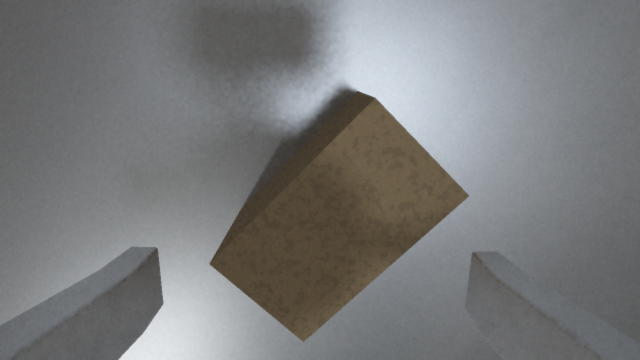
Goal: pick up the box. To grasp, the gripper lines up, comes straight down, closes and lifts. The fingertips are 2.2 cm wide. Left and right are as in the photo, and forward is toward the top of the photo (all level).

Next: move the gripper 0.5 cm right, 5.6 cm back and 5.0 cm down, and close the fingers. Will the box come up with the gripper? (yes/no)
no
